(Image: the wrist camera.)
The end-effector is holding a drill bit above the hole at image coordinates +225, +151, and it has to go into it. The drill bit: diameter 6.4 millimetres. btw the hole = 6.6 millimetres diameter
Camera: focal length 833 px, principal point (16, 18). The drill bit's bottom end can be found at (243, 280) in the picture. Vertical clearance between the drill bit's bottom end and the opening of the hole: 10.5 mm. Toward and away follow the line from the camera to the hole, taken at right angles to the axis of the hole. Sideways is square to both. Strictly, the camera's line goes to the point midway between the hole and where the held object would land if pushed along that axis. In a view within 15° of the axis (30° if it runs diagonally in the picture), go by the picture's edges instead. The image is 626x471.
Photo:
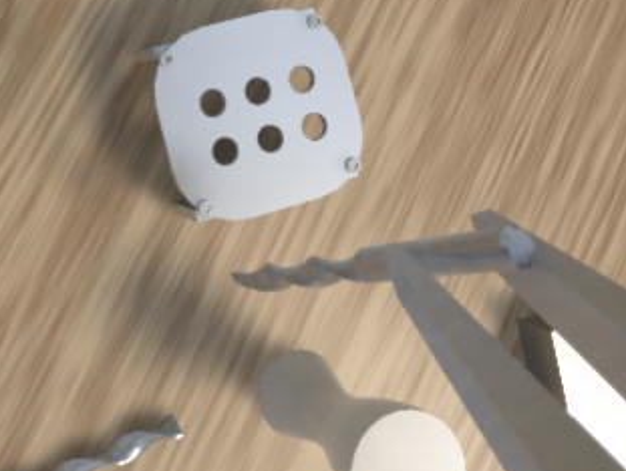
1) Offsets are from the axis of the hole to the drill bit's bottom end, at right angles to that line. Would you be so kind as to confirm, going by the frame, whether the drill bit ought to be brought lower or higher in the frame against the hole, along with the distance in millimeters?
Higher, 27 mm

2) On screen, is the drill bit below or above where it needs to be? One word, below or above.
below

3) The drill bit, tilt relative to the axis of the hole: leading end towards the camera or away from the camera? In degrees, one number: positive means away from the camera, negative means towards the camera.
-4

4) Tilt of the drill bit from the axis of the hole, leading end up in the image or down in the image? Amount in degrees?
Down, 18 deg

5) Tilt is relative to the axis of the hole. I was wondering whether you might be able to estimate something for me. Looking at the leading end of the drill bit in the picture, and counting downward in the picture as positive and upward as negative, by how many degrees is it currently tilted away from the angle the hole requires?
+18°

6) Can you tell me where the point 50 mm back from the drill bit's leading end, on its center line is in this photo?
(397, 261)

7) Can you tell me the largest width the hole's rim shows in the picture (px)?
27 px

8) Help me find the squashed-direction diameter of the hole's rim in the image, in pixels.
26 px

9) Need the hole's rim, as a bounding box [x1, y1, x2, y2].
[212, 137, 238, 164]

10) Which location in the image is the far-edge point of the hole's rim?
(237, 155)

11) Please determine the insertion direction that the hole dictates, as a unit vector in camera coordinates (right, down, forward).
[-0.15, 0.09, 0.98]

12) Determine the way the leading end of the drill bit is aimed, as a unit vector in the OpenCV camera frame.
[-0.30, 0.34, 0.89]

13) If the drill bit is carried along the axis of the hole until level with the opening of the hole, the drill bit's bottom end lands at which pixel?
(225, 270)

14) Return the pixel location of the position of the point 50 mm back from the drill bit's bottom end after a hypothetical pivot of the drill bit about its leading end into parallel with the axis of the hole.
(366, 344)
